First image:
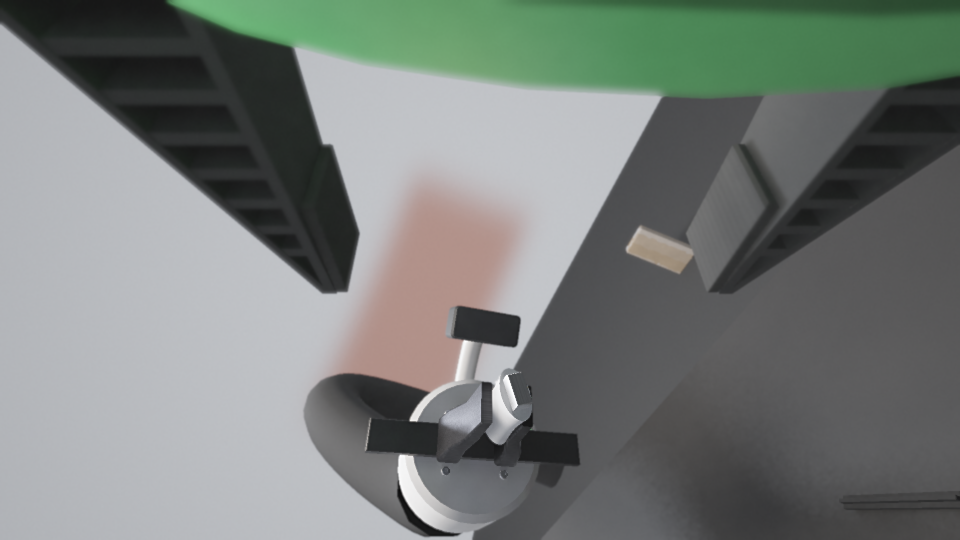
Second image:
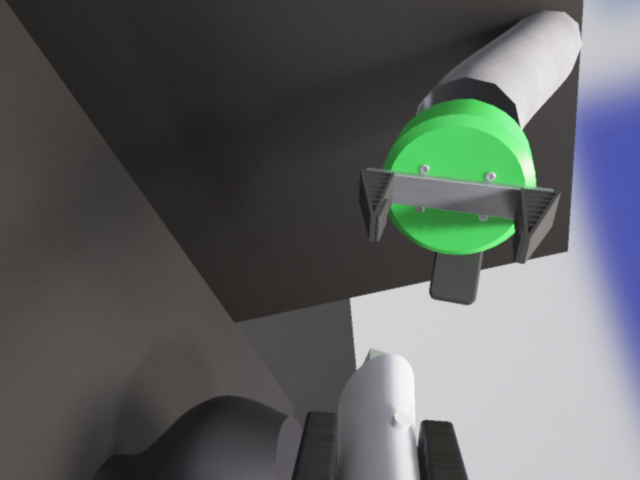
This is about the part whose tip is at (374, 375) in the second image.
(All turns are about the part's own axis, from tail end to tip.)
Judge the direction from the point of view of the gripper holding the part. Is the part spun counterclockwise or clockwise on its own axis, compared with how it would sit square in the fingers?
Clockwise

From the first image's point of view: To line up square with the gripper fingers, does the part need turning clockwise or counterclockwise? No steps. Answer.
Clockwise

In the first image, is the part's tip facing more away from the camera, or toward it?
Toward
